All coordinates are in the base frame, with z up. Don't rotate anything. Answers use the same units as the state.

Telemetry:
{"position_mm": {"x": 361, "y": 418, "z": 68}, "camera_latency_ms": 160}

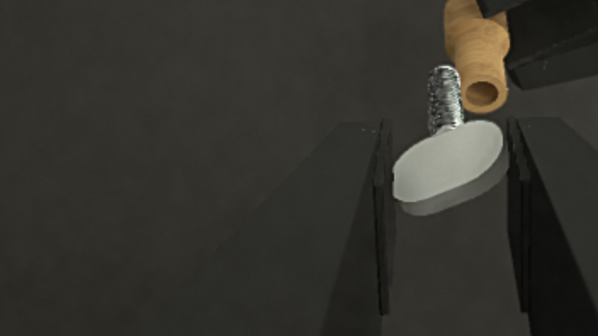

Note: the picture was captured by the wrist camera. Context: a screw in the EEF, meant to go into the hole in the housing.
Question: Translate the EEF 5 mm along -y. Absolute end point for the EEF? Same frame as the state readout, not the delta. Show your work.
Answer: Now at {"x": 361, "y": 418, "z": 68}
Move by {"x": 0, "y": -5, "z": 0}
x: 361 + 0 = 361
y: 418 - 5 = 413
z: 68 + 0 = 68
Answer: {"x": 361, "y": 413, "z": 68}
